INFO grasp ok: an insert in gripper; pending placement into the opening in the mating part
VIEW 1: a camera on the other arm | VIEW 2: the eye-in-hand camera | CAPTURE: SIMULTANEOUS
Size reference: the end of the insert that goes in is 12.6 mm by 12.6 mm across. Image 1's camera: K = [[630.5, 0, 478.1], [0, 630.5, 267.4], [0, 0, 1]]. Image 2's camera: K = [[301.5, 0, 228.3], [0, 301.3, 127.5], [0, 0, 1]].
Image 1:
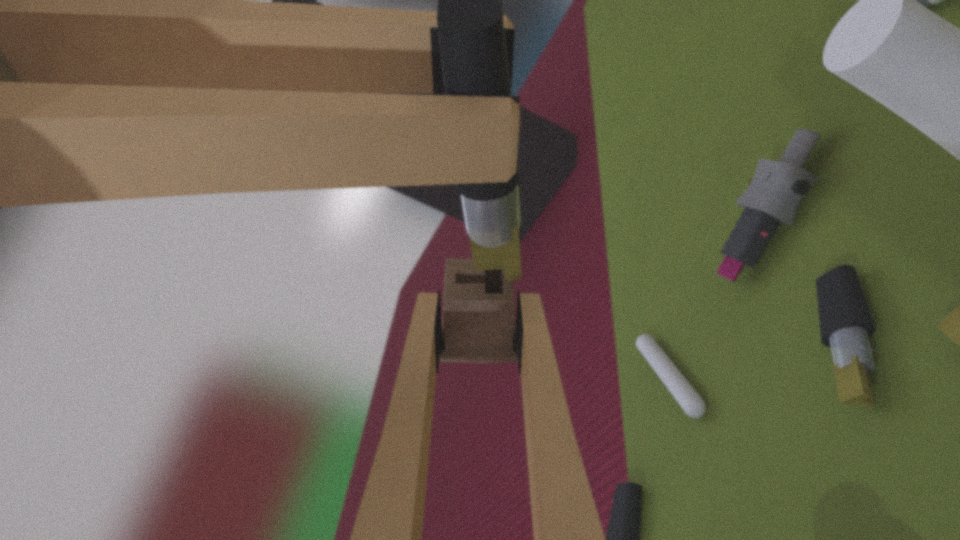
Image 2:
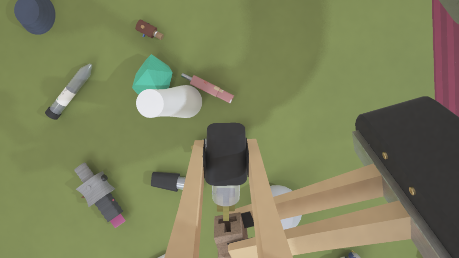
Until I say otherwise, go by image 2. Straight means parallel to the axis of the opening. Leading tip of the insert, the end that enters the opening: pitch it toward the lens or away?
Toward the lens
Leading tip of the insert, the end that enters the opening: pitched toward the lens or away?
Away
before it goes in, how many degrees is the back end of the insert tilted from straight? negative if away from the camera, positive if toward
+8°
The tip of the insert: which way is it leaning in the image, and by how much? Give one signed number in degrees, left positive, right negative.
10°
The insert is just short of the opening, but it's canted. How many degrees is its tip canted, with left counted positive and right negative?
+10°
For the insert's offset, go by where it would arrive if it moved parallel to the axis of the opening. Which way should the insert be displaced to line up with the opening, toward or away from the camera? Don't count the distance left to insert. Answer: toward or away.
toward
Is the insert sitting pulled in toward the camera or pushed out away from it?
Pushed out away from the camera, 5.0 mm.
